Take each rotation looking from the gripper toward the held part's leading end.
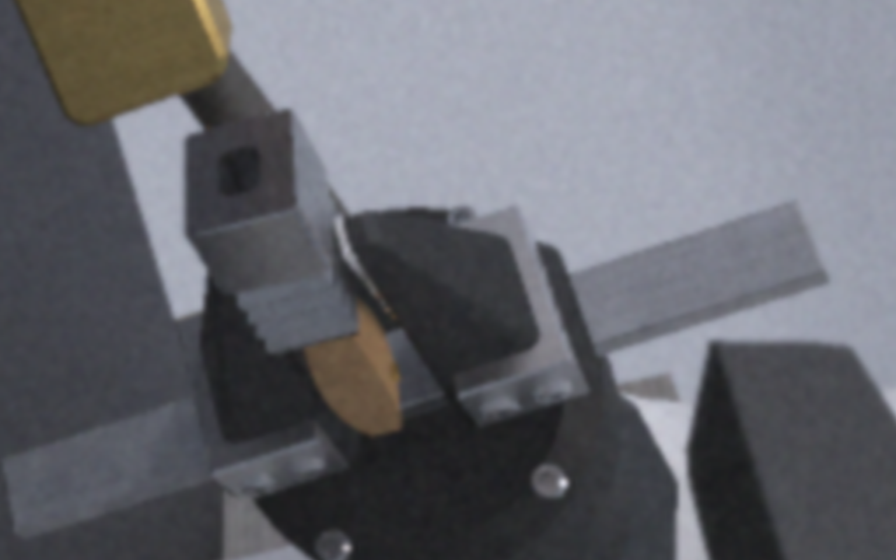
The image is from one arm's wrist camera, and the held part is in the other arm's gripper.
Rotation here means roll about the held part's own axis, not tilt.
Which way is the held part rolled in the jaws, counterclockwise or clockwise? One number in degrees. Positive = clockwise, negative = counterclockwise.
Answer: -7
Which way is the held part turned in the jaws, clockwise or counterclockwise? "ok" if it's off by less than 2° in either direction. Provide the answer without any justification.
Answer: Counterclockwise
